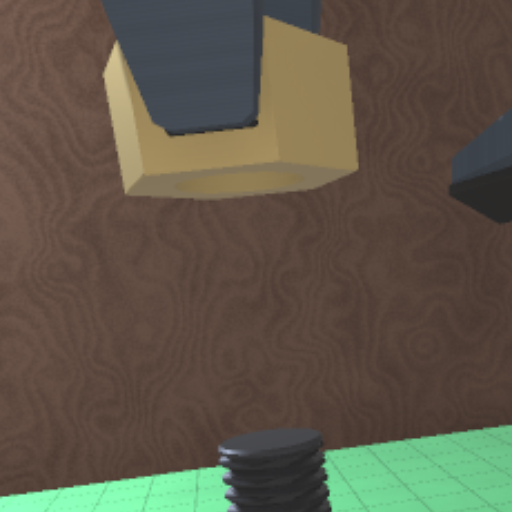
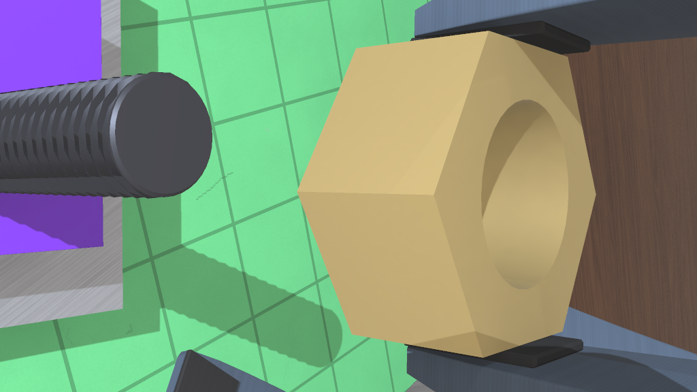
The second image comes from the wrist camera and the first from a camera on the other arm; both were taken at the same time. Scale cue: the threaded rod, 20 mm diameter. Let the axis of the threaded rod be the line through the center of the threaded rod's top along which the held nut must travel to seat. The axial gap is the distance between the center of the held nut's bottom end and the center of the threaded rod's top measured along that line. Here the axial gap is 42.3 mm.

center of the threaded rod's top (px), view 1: [270, 438]
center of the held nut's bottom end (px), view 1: [240, 183]
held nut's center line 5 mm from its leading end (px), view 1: [235, 148]
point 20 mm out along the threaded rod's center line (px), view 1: [254, 327]
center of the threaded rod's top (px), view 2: [166, 135]
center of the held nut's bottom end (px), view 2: [400, 191]
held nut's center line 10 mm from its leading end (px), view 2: [472, 193]
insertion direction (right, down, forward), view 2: [-0.77, -0.02, 0.64]
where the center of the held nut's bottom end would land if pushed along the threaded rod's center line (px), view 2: [180, 187]
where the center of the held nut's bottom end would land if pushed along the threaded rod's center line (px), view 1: [277, 447]
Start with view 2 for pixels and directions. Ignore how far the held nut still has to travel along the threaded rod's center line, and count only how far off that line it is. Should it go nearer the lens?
Yes
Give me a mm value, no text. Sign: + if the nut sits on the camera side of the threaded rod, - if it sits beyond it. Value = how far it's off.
-2.5
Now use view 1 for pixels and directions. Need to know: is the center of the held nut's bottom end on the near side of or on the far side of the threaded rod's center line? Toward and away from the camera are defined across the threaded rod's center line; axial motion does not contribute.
near side
